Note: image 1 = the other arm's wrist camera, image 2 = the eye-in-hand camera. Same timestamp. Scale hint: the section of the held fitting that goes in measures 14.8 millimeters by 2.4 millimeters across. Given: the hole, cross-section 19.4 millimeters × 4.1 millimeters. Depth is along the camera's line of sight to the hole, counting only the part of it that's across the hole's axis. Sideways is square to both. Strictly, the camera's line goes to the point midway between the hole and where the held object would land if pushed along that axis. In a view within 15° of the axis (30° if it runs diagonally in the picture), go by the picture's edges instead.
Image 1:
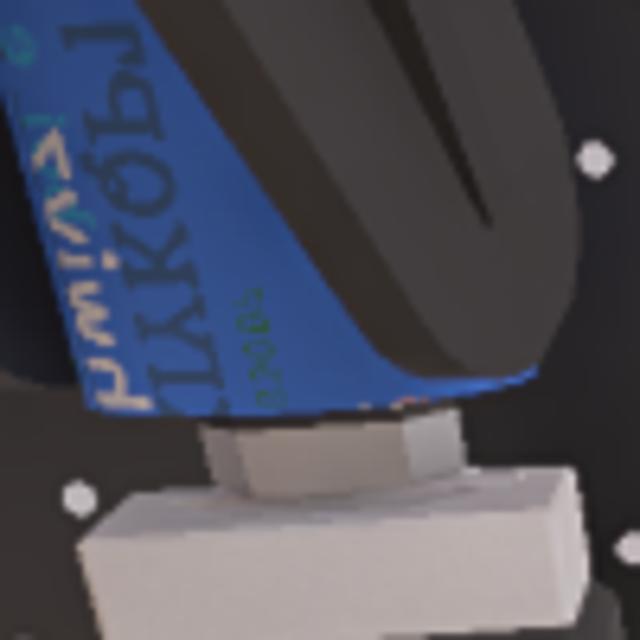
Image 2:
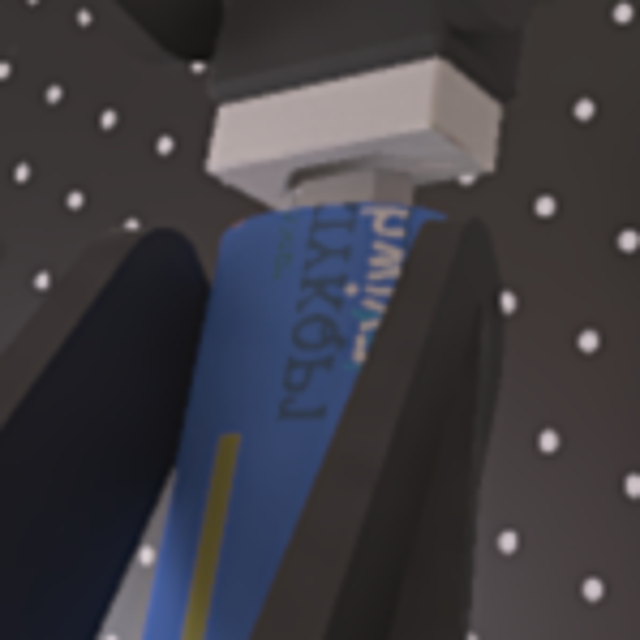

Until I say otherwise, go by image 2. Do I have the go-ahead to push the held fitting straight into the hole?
Yes. It's lined up and straight, so guide it straight in.
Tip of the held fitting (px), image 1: [338, 487]
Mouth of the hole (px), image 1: [336, 500]
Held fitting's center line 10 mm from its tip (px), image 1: [301, 317]
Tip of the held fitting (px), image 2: [345, 179]
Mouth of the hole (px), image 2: [349, 171]
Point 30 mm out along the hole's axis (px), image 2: [299, 475]
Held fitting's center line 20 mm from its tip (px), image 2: [313, 376]
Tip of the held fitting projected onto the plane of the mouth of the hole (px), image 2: [346, 172]
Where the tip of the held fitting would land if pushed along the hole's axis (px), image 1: [341, 500]
